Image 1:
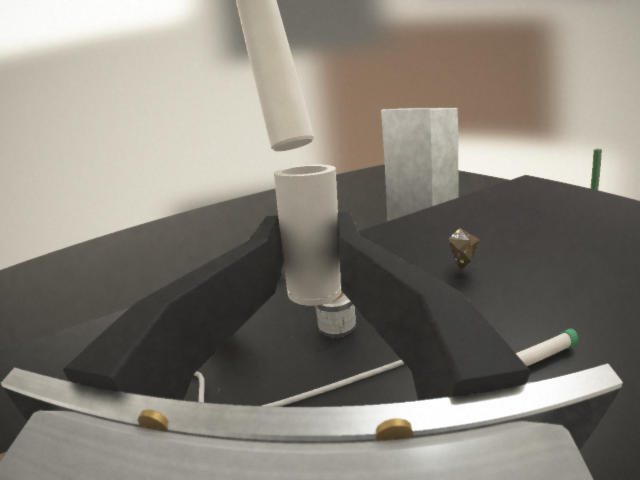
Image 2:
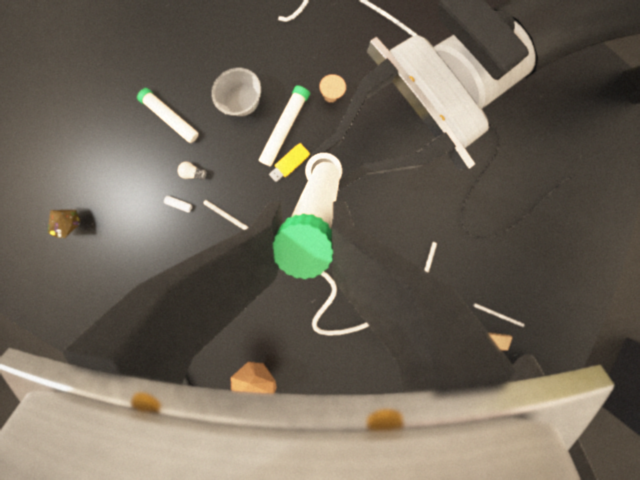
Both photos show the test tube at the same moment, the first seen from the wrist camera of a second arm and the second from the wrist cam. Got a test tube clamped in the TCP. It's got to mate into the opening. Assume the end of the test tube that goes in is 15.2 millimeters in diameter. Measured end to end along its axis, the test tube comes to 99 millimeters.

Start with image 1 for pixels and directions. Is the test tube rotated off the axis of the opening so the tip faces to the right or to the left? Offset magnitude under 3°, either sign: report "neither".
Right
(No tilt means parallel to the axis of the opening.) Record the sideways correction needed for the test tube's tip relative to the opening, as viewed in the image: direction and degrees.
Left, 10°
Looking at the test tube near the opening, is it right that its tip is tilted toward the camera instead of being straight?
Yes
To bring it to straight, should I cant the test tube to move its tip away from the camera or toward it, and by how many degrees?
Tip away from the camera, 17°
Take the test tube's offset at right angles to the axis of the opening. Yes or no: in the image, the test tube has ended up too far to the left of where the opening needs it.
Yes
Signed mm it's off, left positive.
3.3 mm
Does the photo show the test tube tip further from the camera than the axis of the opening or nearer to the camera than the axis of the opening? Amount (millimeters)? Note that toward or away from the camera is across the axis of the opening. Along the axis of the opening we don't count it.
Further, 1.2 mm
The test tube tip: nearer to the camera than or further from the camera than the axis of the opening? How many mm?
Further, 1.2 mm
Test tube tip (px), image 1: x=293, y=145
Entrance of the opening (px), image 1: x=304, y=169
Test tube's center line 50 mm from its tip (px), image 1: x=262, y=24
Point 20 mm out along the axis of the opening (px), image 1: x=300, y=112
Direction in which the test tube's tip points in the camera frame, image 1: [0.25, 0.96, 0.08]
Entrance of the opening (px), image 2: x=323, y=170
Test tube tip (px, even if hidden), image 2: x=326, y=174
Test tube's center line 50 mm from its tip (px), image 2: x=317, y=202
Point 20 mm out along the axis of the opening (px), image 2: x=324, y=167
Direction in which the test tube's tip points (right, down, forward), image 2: [0.09, -0.42, 0.90]
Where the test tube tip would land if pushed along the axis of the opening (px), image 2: x=326, y=176
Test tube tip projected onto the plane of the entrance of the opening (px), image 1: x=295, y=170
